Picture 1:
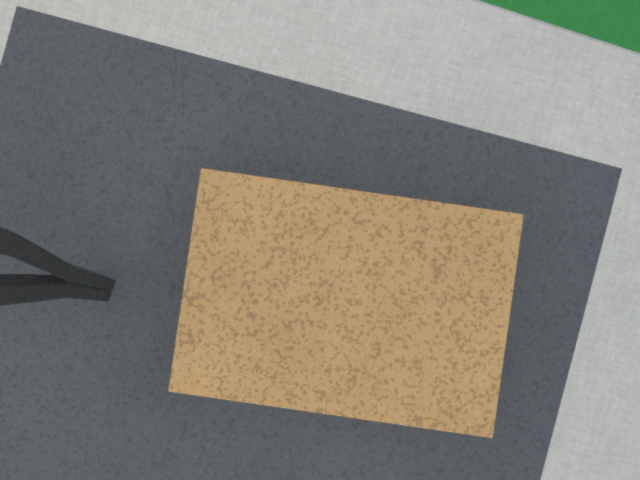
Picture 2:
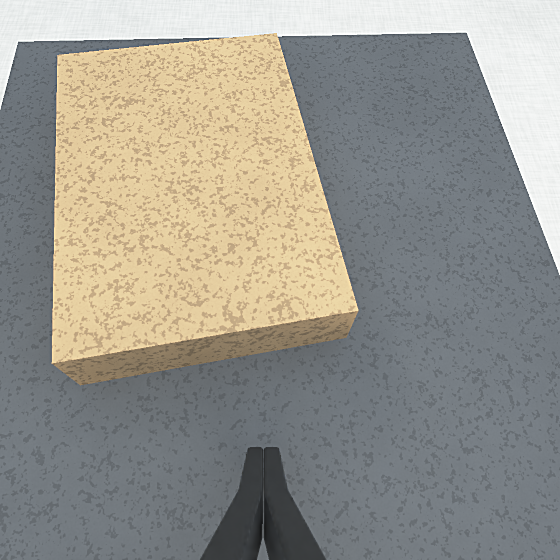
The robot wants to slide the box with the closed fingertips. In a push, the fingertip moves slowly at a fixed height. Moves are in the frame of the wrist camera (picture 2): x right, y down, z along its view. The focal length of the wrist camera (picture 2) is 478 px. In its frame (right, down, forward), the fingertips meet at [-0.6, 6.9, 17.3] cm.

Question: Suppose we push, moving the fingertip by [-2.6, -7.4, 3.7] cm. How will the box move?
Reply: It slides along with almost no turn.

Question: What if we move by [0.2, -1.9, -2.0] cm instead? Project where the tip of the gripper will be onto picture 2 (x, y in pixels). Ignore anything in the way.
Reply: [268, 437]
